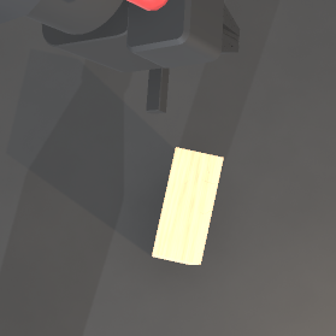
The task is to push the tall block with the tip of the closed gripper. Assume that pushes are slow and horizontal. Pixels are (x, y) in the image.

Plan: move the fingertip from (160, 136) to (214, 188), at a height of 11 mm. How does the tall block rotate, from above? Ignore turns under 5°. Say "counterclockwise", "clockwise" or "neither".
clockwise
